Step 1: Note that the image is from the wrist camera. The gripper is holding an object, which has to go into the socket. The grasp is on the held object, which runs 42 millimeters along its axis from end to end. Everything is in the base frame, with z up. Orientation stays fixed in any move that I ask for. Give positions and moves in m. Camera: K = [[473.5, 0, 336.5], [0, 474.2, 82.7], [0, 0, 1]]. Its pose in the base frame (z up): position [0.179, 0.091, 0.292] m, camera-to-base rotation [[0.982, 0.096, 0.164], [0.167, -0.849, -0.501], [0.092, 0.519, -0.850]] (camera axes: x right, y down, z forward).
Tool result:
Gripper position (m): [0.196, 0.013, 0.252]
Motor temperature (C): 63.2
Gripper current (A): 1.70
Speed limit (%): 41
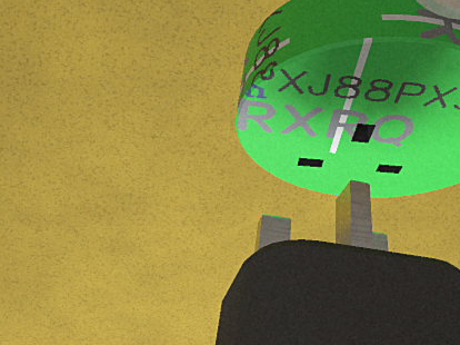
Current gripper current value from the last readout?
1.70 A
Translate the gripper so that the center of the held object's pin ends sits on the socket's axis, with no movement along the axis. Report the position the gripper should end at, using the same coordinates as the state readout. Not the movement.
[0.204, 0.000, 0.247]
